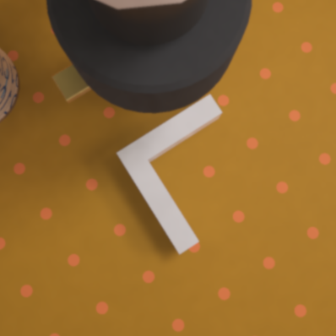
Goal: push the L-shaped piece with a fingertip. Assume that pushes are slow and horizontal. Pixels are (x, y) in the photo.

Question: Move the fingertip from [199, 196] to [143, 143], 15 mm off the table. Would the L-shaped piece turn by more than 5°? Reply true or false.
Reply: false
